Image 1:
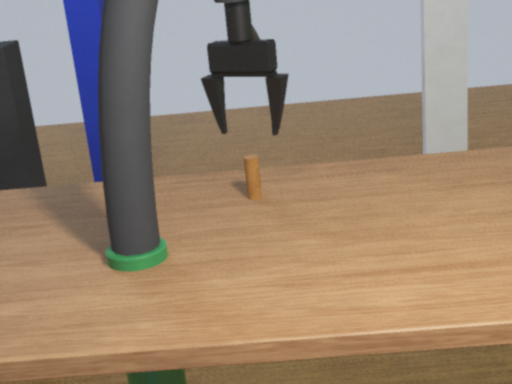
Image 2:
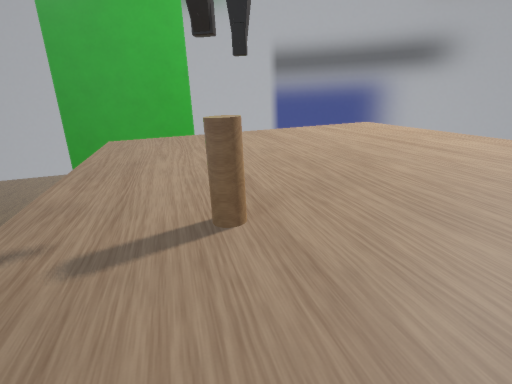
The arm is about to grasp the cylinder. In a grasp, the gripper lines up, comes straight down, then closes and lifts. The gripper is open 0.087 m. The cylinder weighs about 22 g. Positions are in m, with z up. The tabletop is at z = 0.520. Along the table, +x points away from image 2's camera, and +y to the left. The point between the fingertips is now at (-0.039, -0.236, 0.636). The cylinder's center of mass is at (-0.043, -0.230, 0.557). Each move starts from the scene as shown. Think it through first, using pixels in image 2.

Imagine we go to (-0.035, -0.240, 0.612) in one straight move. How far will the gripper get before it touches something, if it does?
Path of the gripper's tip: (226, 48) to (235, 88)
Height above the table: 0.116 m to 0.092 m
Nothing is in the way.
Answer: All the way

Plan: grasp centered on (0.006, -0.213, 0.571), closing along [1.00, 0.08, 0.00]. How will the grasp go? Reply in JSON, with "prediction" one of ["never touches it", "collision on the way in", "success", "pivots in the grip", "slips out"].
Open fingertips: (212, 135) and (206, 151)
Their height above the table: 0.051 m
Way in: a finger hits the cylinder at (210, 117).
Answer: {"prediction": "collision on the way in"}

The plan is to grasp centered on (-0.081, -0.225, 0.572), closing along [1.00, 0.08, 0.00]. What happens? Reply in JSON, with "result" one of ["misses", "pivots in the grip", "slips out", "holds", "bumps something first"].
Open fingertips: (212, 149) and (203, 182)
Their height above the table: 0.052 m
Way in: a finger hits the cylinder at (205, 117).
Answer: {"result": "bumps something first"}

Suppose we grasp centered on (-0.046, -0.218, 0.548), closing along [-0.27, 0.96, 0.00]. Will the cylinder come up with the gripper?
Open fingertips: (144, 194) and (269, 179)
Their height above the table: 0.028 m
Way in: clear.
The fingers overlap it by 0.047 m from their tips.
Width at the pads: 0.024 m
Once gripped, the pads press on it head-on.
Weight: about 22 g
Center of mass: (226, 171), 0.000 m horizontally from the middle of where it's gripped
The pads can hold that.
Answer: Yes
